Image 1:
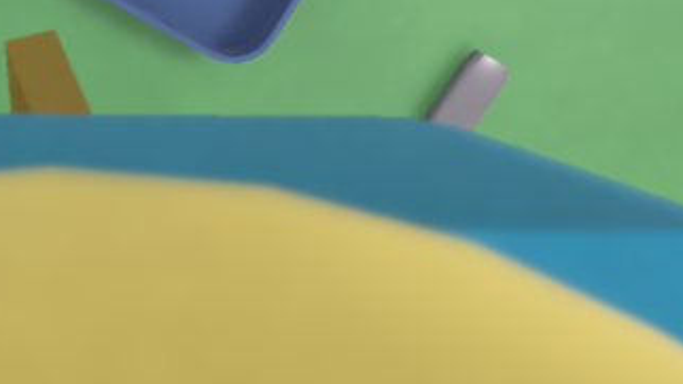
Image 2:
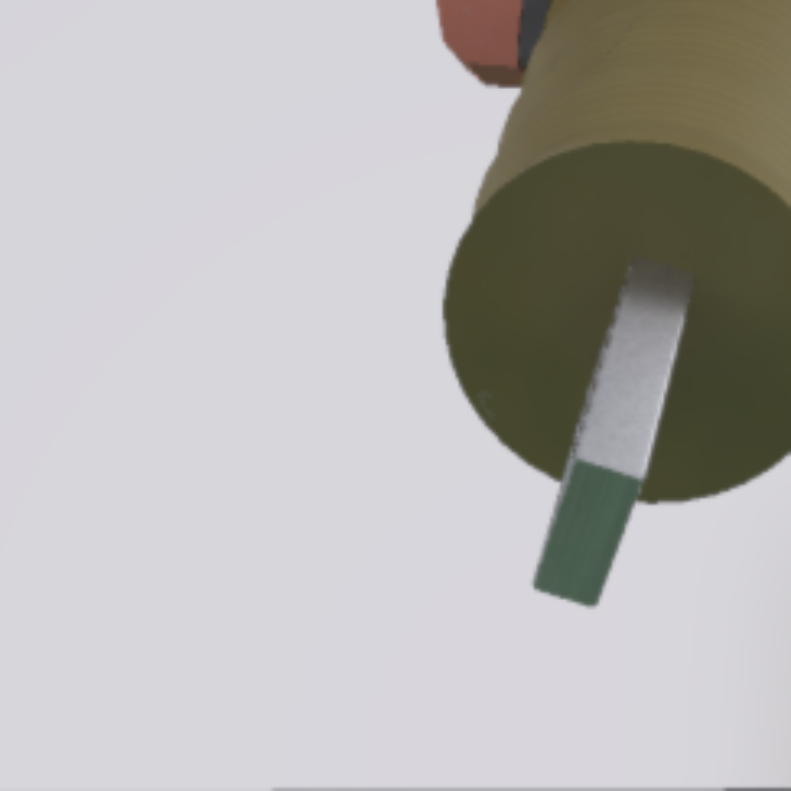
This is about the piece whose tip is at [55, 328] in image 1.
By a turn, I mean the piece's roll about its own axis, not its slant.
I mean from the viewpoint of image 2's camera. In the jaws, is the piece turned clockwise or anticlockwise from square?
clockwise
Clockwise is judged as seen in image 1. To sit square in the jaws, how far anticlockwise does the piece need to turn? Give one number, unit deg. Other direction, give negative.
-18
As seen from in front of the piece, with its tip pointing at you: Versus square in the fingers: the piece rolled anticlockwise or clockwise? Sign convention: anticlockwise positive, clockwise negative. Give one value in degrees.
-18
